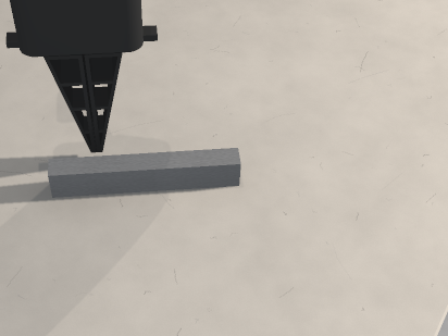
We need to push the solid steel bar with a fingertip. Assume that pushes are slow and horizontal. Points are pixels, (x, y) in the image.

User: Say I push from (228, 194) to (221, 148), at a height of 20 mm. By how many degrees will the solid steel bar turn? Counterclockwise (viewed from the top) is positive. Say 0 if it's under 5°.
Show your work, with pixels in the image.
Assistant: In the image, it goes mostly up.
The center of mass is at (145, 172). Projected to the push's height, it's at (145, 166).
The push's line passes right of the center of mass.
Pushing up, right of the center of mass, turns it counterclockwise.
Answer: 18
